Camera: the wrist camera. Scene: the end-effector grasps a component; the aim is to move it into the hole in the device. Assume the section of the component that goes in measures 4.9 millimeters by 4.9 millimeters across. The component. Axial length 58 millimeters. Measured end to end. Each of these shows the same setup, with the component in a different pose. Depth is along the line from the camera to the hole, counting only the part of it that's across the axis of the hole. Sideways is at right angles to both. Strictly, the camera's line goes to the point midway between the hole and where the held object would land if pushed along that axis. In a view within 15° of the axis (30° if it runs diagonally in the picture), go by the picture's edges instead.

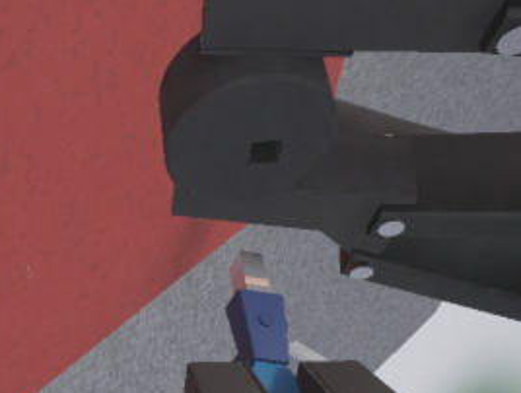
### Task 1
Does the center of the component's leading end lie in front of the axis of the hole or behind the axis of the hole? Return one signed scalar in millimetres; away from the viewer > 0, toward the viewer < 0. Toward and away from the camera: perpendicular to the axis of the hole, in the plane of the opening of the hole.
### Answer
21.6

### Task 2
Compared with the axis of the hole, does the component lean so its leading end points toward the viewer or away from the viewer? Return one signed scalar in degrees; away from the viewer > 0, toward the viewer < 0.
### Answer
7.0

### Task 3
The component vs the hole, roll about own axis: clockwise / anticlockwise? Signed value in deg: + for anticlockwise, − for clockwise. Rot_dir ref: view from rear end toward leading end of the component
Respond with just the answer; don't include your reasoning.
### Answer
-20.4

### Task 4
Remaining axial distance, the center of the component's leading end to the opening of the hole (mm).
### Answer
6.0 mm

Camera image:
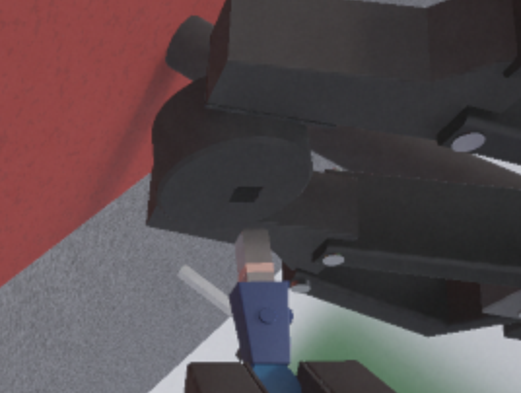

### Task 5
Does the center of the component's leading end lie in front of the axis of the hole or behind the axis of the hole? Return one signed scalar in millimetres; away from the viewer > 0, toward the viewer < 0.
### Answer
0.0

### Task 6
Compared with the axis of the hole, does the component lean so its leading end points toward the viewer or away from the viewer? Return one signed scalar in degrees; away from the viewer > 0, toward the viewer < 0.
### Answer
0.0

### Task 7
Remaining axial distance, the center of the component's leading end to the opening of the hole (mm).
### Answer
8.7 mm
